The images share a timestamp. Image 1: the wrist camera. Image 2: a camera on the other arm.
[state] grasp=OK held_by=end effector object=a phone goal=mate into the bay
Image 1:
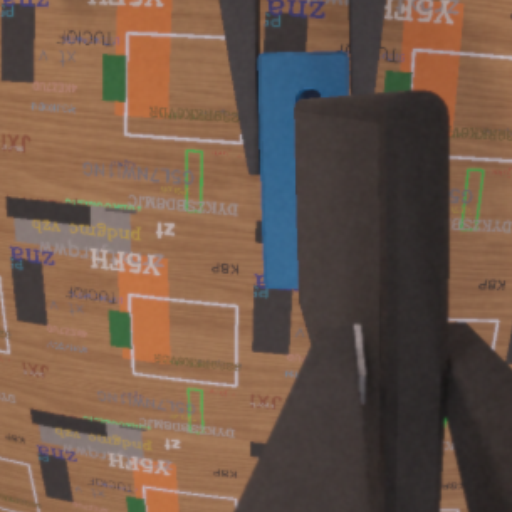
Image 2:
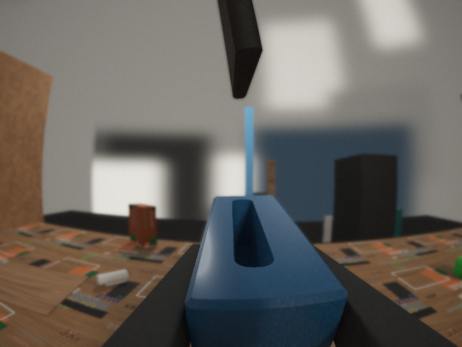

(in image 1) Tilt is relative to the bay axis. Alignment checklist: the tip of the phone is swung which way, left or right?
left
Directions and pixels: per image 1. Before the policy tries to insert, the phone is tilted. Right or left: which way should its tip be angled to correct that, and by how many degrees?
Right, 7 degrees
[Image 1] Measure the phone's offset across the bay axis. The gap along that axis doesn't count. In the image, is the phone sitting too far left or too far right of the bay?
Right
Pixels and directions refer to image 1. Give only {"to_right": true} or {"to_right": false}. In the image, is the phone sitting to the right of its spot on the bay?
{"to_right": true}
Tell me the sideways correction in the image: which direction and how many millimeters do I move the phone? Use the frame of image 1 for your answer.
Left, 0.7 mm
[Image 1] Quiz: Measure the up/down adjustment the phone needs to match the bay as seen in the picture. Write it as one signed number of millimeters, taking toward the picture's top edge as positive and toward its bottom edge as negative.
+2.6 mm
